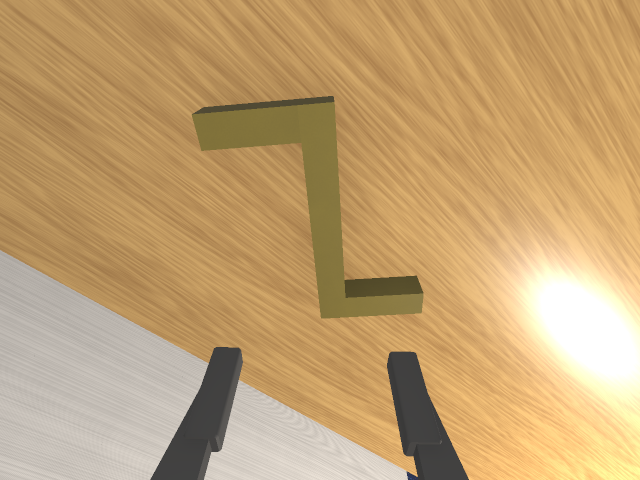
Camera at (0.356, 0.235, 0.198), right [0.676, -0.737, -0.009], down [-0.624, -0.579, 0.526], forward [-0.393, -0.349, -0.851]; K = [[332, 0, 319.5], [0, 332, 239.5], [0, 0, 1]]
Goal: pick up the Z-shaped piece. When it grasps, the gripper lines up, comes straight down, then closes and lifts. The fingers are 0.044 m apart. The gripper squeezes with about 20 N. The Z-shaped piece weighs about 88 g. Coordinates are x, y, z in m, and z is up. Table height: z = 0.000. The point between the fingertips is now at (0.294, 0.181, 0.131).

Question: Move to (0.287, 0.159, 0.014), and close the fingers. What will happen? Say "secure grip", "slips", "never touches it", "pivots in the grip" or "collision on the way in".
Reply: secure grip
